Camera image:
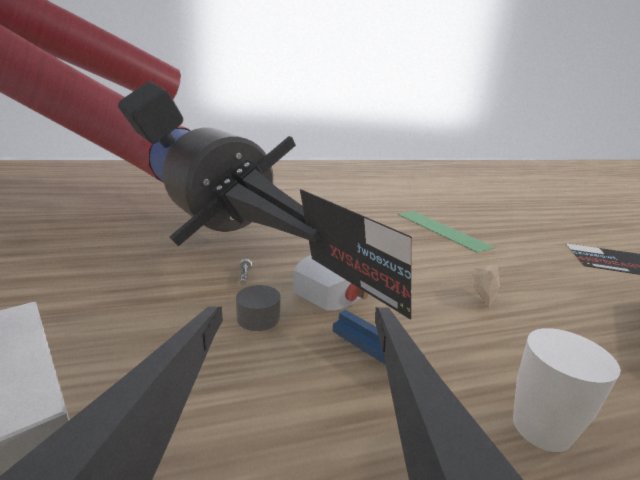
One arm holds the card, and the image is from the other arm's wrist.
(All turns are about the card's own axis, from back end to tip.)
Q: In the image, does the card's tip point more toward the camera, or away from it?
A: Toward

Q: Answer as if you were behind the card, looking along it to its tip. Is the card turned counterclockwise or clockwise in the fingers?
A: Counterclockwise
